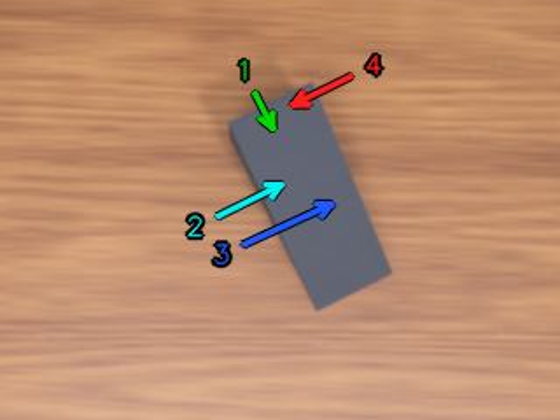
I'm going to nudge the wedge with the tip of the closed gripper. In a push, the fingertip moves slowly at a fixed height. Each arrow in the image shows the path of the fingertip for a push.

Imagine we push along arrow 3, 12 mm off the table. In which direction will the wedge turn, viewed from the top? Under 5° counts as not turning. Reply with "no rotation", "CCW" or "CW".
CCW
